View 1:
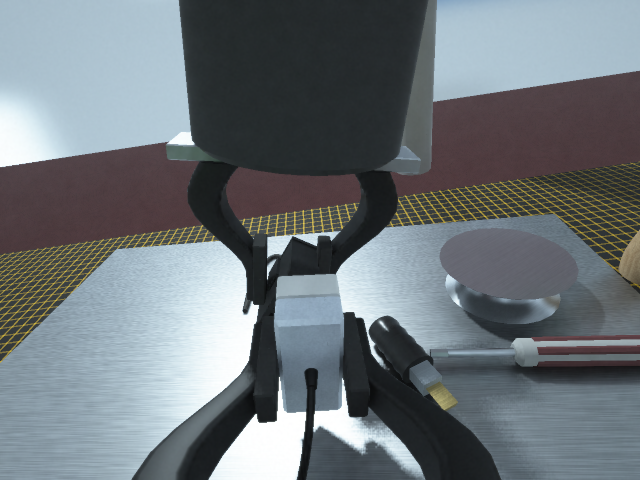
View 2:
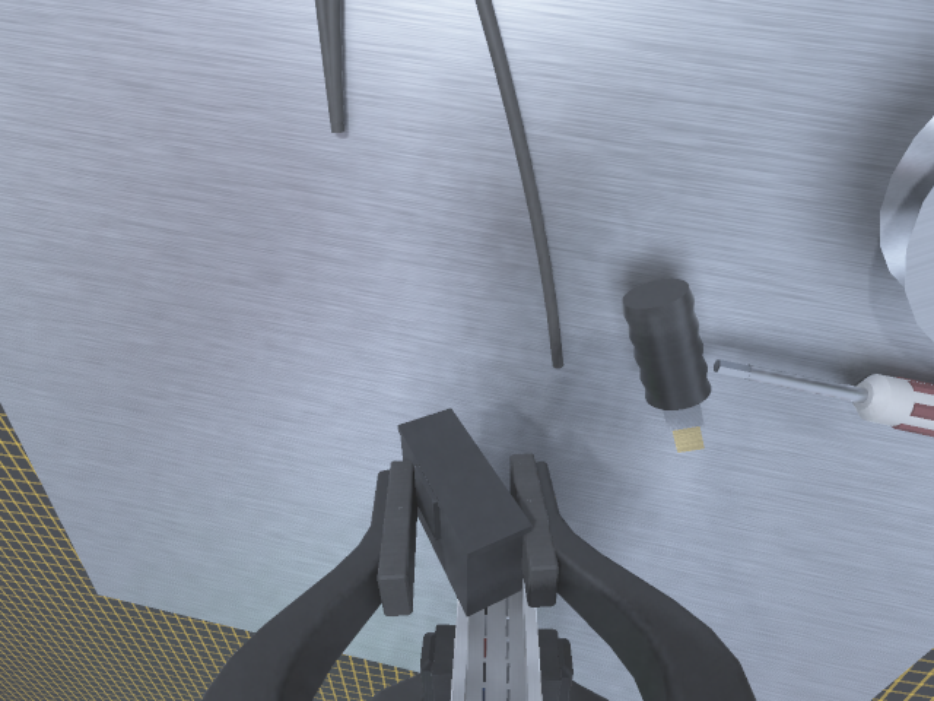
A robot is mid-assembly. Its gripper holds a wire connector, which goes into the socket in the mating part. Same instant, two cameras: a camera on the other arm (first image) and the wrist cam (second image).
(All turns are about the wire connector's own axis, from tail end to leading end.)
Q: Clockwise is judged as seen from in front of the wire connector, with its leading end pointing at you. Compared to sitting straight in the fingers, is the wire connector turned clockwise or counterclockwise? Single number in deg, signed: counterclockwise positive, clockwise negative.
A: -23
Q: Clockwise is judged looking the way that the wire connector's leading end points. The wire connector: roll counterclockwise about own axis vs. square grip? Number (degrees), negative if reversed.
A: 23
